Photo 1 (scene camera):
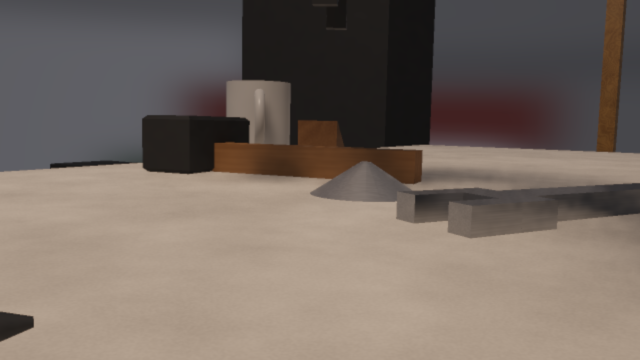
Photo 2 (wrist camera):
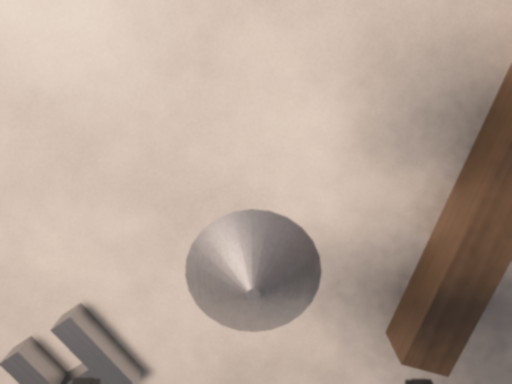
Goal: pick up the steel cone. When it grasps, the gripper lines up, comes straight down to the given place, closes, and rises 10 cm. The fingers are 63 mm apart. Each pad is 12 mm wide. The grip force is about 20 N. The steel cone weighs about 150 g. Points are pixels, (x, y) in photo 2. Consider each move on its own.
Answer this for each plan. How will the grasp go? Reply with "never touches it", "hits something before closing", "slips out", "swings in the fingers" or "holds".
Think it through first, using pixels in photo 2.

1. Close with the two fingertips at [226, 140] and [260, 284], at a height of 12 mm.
Way in: a finger hits the steel cone at [246, 295].
Answer: hits something before closing

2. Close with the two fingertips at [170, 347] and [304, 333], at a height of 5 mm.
Way in: clear.
Between the pads: nothing. They close 1 mm short of it.
Answer: never touches it
